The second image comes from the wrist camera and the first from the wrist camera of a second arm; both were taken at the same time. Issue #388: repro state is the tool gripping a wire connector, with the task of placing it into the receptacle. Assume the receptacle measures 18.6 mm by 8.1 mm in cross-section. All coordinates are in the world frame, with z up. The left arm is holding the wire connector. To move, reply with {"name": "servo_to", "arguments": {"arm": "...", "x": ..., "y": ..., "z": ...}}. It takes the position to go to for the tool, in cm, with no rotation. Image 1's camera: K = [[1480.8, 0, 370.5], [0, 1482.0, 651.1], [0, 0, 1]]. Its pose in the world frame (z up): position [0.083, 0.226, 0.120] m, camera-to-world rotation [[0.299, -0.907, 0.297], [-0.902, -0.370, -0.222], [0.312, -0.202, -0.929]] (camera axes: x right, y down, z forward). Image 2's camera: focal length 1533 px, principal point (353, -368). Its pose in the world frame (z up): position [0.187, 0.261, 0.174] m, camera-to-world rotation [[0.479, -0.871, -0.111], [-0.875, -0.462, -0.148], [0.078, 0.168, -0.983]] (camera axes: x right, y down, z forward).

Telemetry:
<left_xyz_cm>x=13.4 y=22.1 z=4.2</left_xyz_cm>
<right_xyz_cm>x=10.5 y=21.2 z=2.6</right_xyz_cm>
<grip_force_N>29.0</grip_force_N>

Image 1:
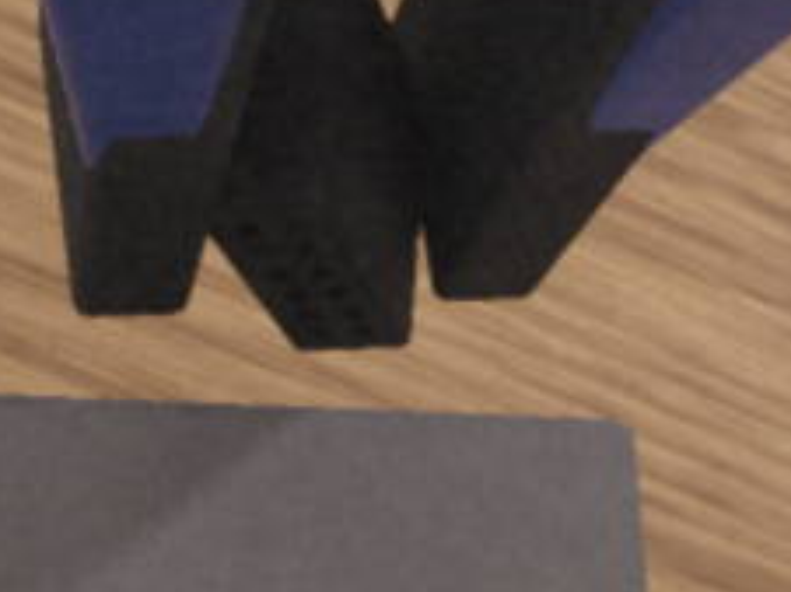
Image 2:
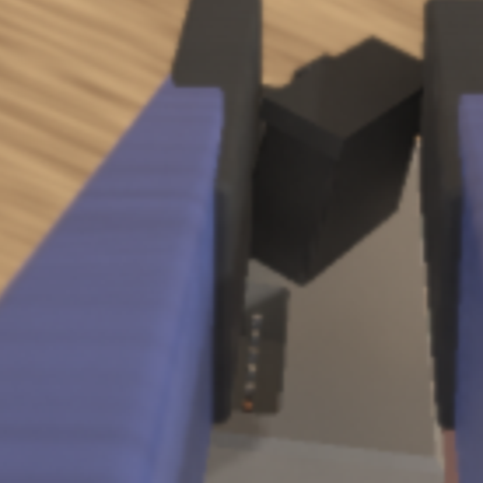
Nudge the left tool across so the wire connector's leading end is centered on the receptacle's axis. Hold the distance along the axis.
{"name": "servo_to", "arguments": {"arm": "left", "x": 13.2, "y": 22.6, "z": 4.2}}
